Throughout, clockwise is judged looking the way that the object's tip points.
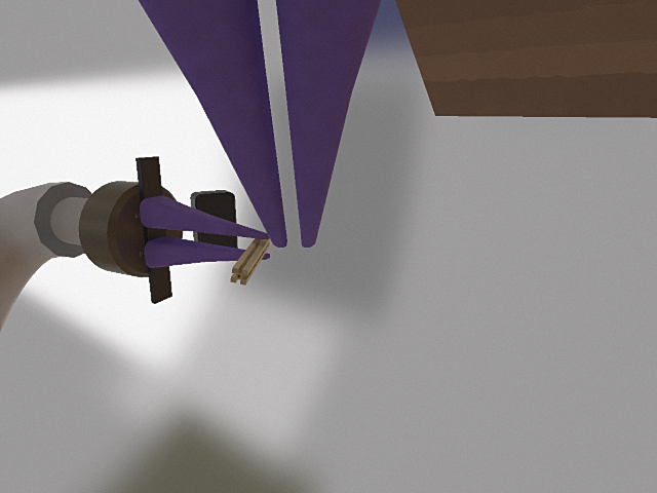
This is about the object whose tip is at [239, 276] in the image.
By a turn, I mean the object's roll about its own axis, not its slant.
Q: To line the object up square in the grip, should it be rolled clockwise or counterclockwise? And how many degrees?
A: Clockwise, 12°

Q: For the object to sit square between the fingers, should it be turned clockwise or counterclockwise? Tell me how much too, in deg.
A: Clockwise, 12°

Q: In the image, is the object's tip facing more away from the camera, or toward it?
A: Toward
